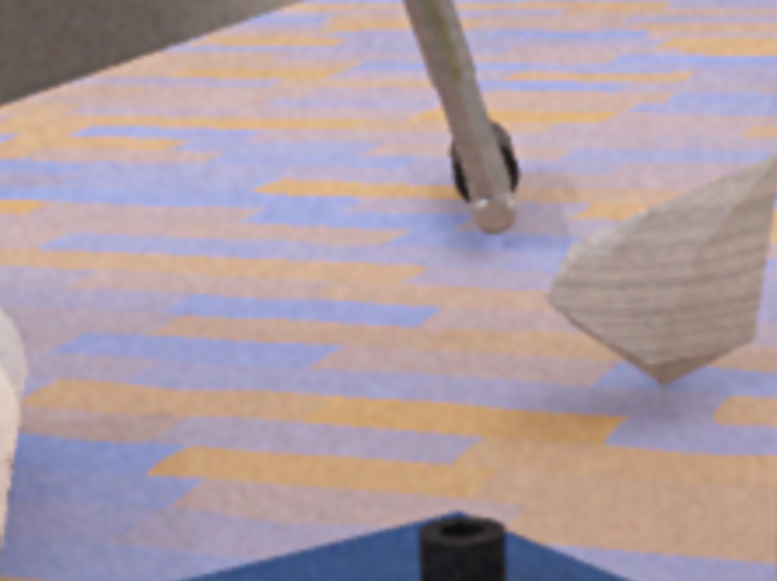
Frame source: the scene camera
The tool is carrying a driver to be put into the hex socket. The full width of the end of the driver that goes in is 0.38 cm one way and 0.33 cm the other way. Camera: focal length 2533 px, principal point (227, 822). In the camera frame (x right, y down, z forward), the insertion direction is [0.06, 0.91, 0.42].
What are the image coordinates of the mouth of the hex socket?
(462, 530)
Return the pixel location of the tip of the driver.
(492, 193)
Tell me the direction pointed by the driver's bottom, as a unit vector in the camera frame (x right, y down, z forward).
[0.36, 0.83, 0.42]
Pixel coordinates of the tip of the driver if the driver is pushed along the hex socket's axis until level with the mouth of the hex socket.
(498, 525)
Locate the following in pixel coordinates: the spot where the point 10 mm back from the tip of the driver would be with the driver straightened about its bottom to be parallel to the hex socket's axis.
(490, 69)
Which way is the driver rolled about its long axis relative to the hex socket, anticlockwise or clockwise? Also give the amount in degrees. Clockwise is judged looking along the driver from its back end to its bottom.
Hard to tell from this view: probably between 16 deg clockwise and 20 deg anticlockwise. I'd look again from closer, or from another side.
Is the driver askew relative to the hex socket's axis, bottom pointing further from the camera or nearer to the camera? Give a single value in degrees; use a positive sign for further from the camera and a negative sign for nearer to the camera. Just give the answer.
4
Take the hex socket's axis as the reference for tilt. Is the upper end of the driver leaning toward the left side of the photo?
Yes
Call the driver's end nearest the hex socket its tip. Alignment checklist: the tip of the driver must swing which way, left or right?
left
